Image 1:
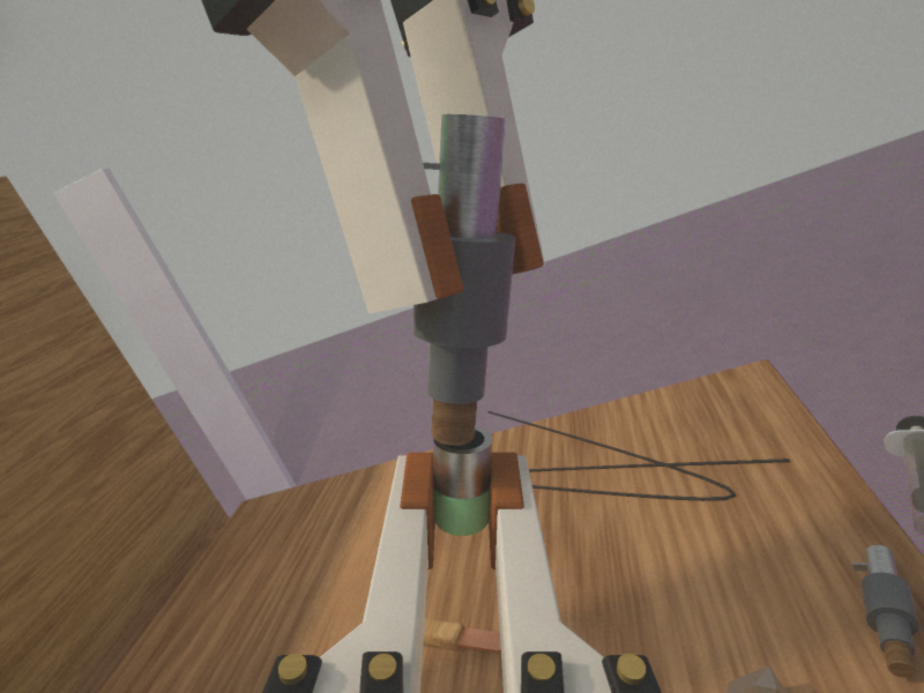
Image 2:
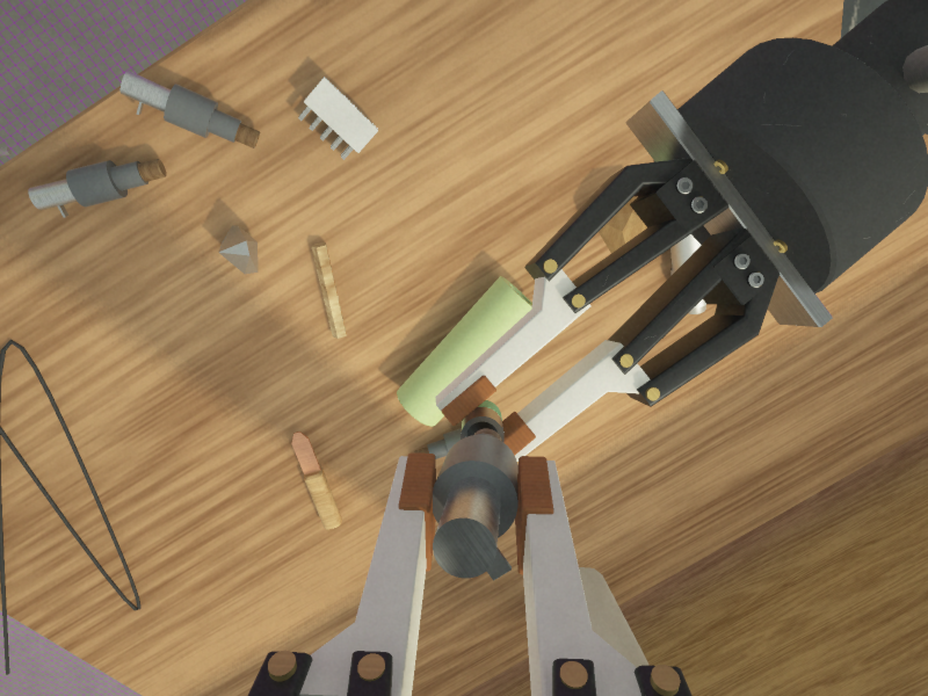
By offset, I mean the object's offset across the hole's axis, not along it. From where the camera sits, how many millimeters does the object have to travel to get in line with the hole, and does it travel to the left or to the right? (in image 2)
1.4 mm, to the left

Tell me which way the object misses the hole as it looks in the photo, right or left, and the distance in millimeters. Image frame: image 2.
Right, 1.4 millimeters

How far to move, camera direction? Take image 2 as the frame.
1.9 mm toward the camera.

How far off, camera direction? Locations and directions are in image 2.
1.9 mm too far from the camera.

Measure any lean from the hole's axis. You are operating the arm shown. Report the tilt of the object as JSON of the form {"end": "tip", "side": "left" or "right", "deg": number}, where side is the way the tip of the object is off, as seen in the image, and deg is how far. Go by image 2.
{"end": "tip", "side": "right", "deg": 4}

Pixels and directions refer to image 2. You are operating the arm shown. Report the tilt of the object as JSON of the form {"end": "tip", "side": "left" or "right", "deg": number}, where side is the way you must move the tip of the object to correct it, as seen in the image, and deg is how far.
{"end": "tip", "side": "left", "deg": 4}

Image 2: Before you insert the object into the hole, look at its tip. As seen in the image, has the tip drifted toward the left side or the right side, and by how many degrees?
The right side, 4 degrees
